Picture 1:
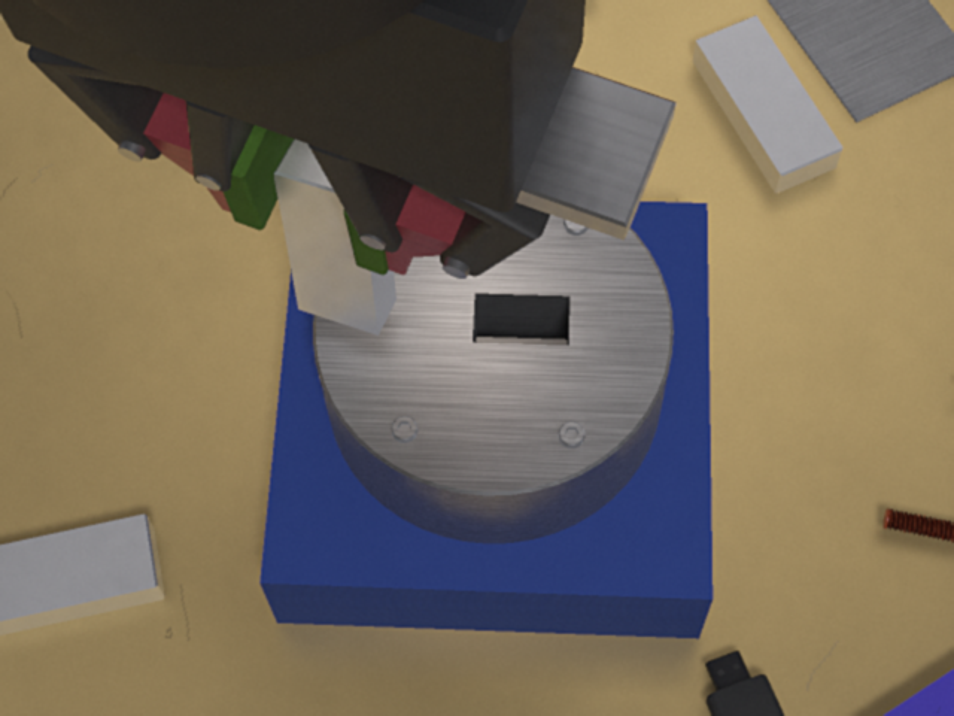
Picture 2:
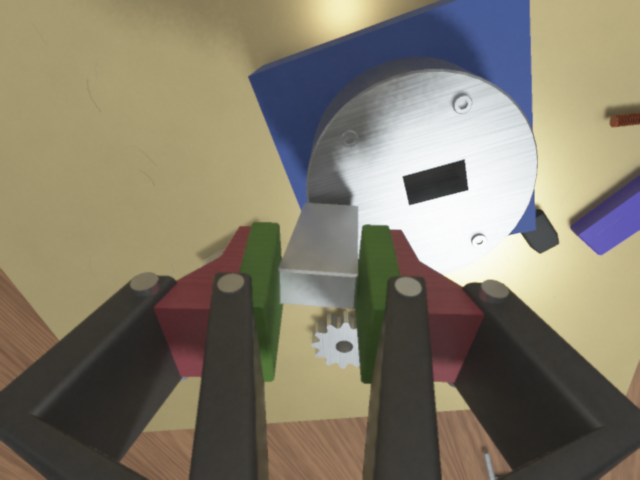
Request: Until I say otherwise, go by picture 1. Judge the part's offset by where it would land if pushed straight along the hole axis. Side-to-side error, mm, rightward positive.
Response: -34.7 mm
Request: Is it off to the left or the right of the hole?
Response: left
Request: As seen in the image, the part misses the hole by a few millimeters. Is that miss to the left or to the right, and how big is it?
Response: To the left, 34.7 mm
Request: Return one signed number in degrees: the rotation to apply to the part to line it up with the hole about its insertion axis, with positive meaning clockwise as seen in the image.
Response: -19
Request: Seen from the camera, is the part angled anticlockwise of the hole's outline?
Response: No
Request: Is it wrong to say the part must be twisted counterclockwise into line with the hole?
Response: No
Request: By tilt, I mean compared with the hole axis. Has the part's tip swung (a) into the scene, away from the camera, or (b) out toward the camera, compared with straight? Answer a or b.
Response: b
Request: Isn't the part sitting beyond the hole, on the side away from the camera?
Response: Yes
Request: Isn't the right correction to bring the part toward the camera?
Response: Yes
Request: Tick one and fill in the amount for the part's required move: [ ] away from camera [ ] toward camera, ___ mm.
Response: Toward camera, 4.6 mm
